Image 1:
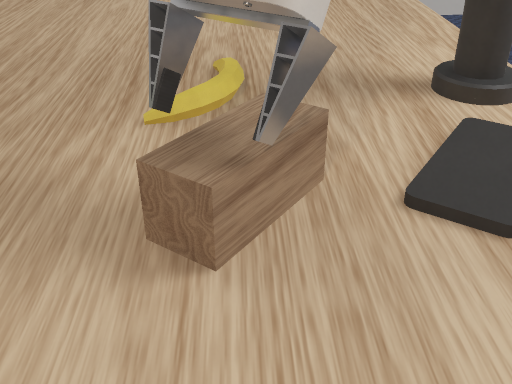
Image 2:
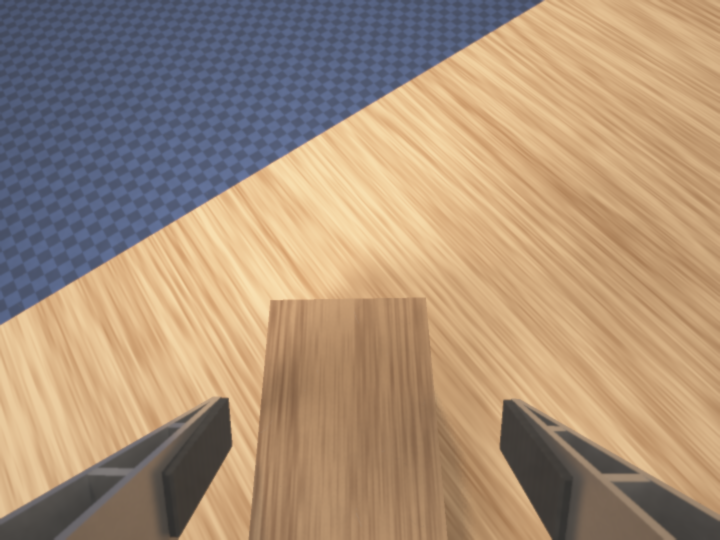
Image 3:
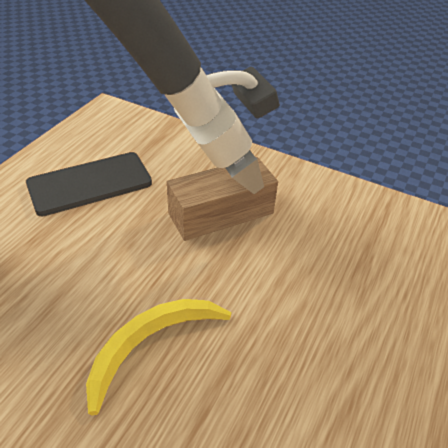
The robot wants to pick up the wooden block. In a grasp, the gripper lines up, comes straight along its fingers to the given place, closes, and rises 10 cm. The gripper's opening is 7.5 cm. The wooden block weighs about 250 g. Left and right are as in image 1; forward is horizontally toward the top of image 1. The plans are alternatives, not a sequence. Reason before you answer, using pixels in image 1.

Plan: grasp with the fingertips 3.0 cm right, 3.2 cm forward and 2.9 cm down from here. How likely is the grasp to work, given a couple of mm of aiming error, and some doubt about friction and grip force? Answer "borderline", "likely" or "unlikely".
Open fingertips: [214, 131] and [305, 160]
Their height above the table: 4.1 cm
Way in: clear.
The fingers overlap it by 2.3 cm from their tips.
Width at the pads: 5.6 cm
Once gripped, the pads press on it head-on.
Weight: about 250 g
Center of mass: [242, 170]
The pads can hold that.
Answer: likely

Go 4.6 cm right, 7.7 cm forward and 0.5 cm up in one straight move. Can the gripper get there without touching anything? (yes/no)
Path of the gripper's tip: [207, 125] to [280, 75]
Height above the table: 7.0 cm to 7.5 cm
Nothing is in the way.
Answer: yes

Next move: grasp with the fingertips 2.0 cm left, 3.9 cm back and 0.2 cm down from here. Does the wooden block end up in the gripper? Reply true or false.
Open fingertips: [118, 141] and [220, 178]
Their height above the table: 6.8 cm
Way in: clear.
Between the pads: nothing. They close 1.4 cm to the side of it.
Answer: false
